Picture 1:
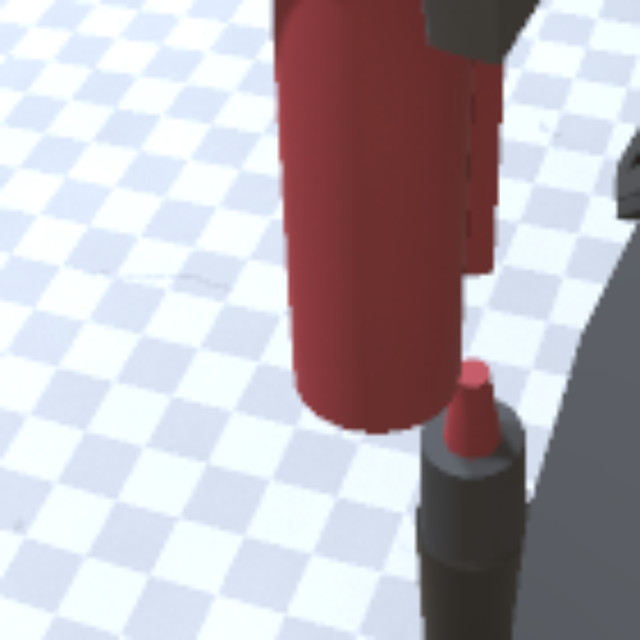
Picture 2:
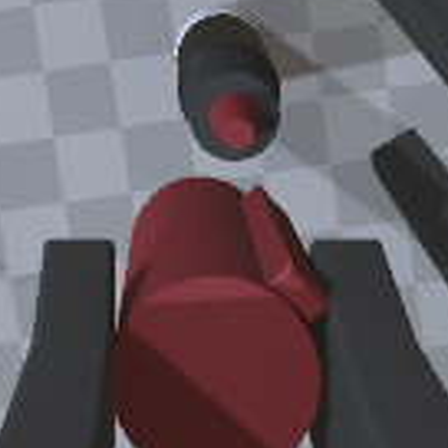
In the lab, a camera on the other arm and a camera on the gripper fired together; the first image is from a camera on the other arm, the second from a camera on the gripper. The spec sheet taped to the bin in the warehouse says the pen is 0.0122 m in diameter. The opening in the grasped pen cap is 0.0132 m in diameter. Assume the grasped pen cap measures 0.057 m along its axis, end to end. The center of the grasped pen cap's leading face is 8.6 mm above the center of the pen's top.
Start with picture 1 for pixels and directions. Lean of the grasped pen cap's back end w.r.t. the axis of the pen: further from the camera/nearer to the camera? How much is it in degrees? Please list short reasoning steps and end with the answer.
Leading end at [377, 375]
30 mm back along its center line: [374, 98]
If it were straight, that would be at [353, 122]
The difference has a component of 24.2 px further from the camera
At about 8.16 px/mm, that's 24.2 / 8.16 = 3.0 mm
Its back end leans asin(3.0 / 30) = 6° that way, so its leading end points nearer to the camera
Answer: Further, 6°
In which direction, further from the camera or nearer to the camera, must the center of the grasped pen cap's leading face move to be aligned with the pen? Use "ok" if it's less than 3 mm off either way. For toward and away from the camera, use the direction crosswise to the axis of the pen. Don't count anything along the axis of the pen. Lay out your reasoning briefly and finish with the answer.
Picture 1: leading end at [377, 375], pen at [471, 372]
Picture 2: leading end at [200, 245], pen at [238, 134]
Let g be the gap along the axis, d the offset away from picture 1's camera, and s the offset to the right in picture 1
s ≈ -9.0 mm
In picture 1 it looks -0.2 mm out along the axis: 0.64 g + 0.76 d + 0.04 s = -0.2
In picture 2 it looks 10.9 mm out along the axis: 0.21 g - 0.94 d - 0.28 s = 10.9
Solving: g = 8.6 mm, d = -7.0 mm
Answer: Further
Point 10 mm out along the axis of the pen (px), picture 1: [470, 304]
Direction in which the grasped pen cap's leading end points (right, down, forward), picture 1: [-0.01, 0.77, 0.64]
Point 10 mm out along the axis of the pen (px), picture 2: [242, 154]
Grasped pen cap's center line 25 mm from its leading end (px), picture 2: [205, 291]
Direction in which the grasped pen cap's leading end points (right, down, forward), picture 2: [0.03, 0.00, 1.00]
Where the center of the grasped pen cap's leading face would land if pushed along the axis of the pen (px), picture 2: [198, 223]
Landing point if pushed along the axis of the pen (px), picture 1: [382, 433]
